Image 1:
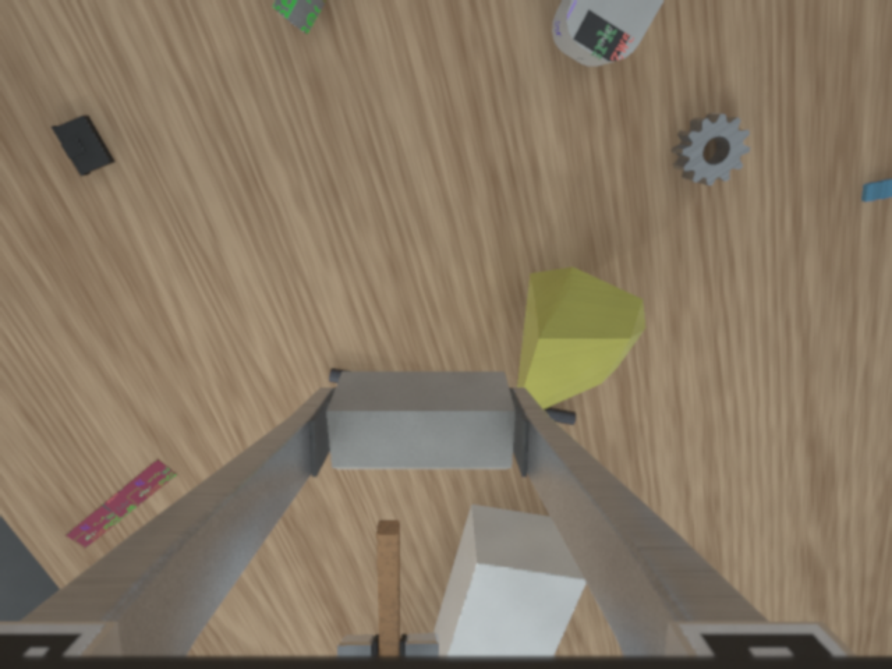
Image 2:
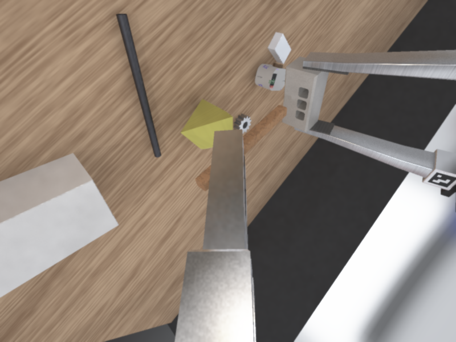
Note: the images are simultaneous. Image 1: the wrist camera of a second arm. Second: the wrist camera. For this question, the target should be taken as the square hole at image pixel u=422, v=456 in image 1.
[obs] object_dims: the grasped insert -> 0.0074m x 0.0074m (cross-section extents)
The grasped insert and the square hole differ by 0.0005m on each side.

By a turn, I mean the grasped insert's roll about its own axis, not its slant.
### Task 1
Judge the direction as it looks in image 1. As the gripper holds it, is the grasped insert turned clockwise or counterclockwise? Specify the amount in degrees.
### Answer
0 degrees

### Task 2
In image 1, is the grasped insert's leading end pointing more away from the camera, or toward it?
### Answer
Toward
